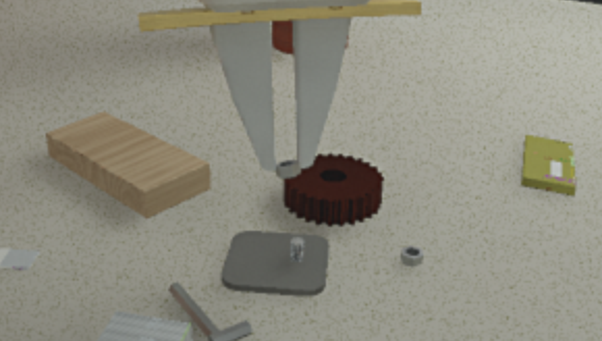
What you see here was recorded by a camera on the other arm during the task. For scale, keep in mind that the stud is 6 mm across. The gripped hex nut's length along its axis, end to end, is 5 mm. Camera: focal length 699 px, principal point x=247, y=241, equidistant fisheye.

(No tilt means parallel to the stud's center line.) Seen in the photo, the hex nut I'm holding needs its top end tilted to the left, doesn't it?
No

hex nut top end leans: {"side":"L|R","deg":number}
{"side":"L","deg":12}

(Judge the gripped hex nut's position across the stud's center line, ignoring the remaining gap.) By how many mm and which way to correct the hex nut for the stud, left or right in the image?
4 mm right

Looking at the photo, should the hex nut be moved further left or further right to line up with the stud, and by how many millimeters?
Further right, 4 mm

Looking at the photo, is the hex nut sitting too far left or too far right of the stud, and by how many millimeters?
Too far left, 4 mm

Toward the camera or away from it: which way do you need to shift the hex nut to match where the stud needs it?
Toward

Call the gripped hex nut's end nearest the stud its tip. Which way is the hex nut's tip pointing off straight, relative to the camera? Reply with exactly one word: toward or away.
toward

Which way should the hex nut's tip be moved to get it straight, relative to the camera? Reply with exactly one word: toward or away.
away

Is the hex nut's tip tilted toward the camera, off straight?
Yes.
